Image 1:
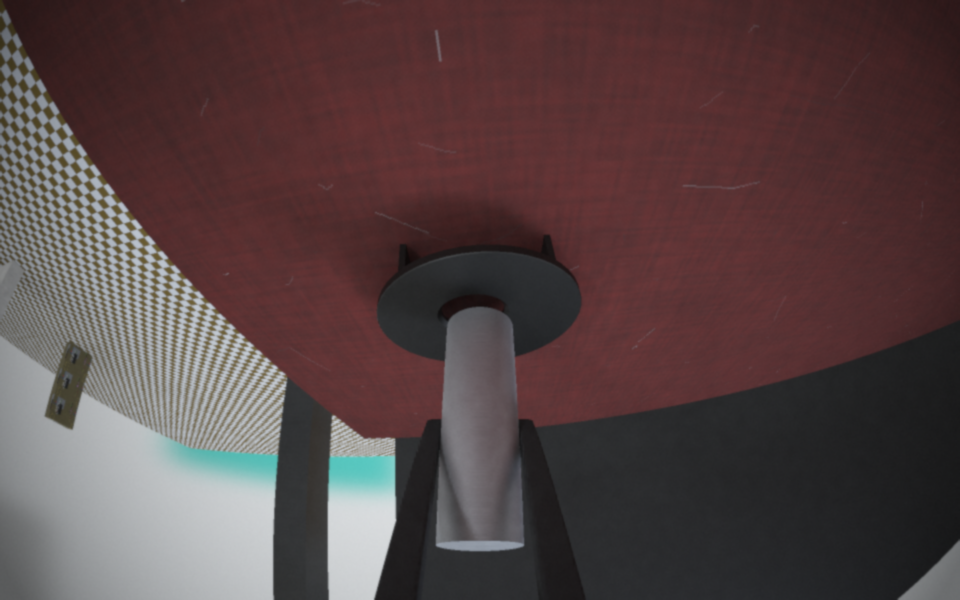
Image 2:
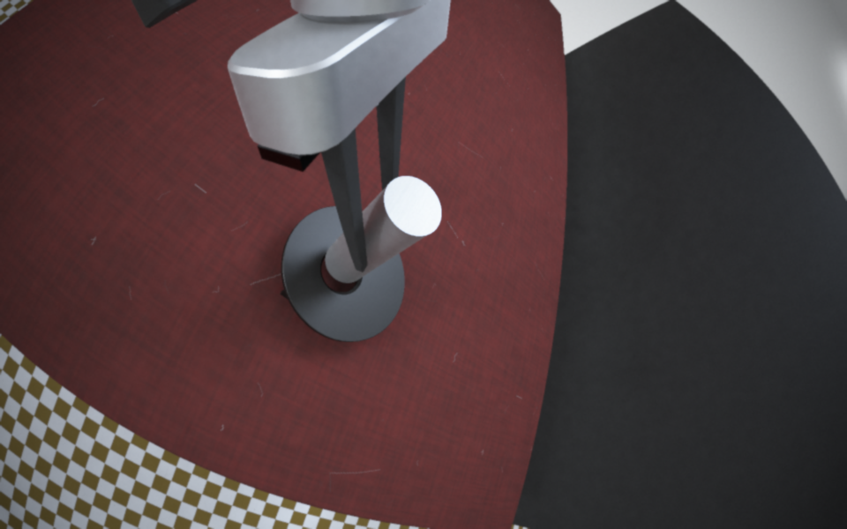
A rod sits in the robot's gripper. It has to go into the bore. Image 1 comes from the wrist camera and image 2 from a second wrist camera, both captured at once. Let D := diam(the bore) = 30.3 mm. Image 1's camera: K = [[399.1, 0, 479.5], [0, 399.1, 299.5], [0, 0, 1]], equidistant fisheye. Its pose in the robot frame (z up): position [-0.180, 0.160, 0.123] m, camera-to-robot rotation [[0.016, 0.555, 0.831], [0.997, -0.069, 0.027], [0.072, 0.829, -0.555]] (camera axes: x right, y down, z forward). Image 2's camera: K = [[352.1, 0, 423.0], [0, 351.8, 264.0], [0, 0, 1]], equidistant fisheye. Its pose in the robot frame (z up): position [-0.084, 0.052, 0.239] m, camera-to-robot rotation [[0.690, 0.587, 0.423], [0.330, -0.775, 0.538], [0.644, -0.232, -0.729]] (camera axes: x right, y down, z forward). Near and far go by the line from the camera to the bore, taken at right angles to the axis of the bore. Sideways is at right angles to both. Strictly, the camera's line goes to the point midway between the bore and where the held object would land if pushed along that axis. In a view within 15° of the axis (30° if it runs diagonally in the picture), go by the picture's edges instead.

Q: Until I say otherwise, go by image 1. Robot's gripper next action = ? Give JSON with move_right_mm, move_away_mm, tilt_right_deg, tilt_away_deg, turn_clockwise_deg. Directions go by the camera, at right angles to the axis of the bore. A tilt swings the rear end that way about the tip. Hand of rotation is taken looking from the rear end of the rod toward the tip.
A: {"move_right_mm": -2.5, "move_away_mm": 3.8, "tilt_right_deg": 4, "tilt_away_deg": 9, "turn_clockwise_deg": 0}
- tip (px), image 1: (479, 328)
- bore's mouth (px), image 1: (473, 314)
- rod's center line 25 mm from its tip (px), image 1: (479, 375)
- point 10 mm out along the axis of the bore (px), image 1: (474, 333)
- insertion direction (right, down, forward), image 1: [-0.07, -0.83, 0.56]
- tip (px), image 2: (346, 261)
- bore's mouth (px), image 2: (342, 270)
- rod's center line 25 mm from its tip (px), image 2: (358, 250)
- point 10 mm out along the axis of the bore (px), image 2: (348, 267)
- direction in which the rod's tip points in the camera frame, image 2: [-0.51, 0.26, 0.82]
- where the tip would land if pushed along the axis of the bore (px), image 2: (339, 265)
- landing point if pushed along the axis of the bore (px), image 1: (478, 310)
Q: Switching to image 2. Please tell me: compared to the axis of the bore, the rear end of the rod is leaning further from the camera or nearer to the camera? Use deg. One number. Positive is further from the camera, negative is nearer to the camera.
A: -7.8
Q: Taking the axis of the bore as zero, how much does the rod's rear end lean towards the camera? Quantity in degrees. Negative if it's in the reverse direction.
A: 7.8
